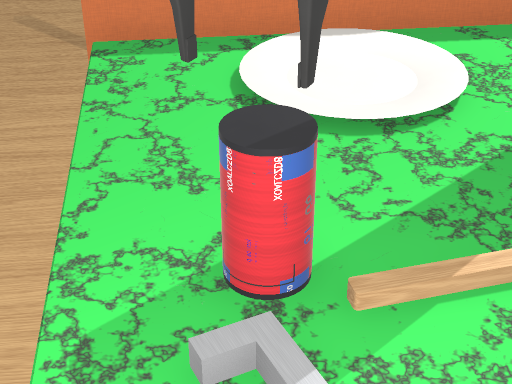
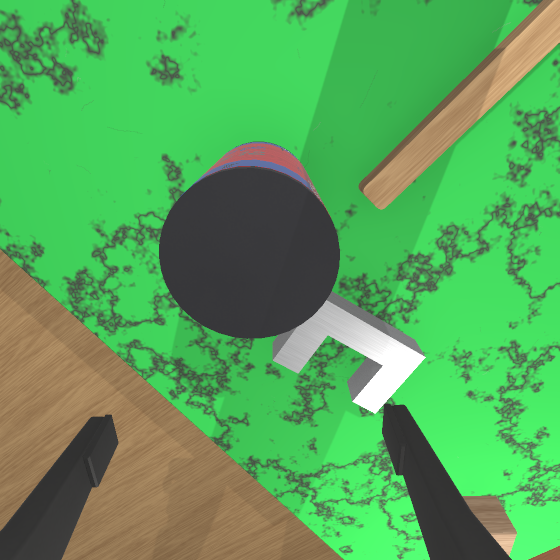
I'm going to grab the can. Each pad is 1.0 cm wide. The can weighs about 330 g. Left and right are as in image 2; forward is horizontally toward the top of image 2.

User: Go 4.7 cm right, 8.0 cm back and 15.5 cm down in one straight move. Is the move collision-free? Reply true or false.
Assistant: false
